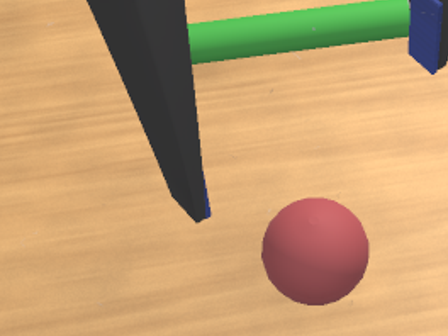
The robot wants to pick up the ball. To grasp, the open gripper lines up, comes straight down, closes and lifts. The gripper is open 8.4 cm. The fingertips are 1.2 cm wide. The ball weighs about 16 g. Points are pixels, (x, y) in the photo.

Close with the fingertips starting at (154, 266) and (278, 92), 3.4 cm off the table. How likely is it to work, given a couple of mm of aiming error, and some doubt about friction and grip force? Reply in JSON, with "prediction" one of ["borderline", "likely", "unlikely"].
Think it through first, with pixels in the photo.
Way in: clear.
Between the pads: nothing. They close 2.3 cm to the side of it.
Answer: {"prediction": "unlikely"}
